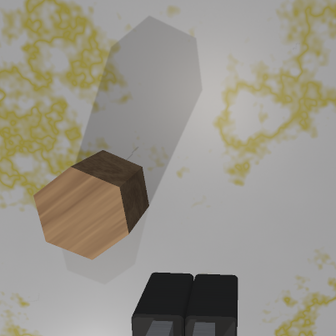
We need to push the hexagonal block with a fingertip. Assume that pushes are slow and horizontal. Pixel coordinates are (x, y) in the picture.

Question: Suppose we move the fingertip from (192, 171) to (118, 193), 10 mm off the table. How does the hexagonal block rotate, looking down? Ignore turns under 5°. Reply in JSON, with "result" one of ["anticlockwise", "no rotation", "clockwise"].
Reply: {"result": "no rotation"}
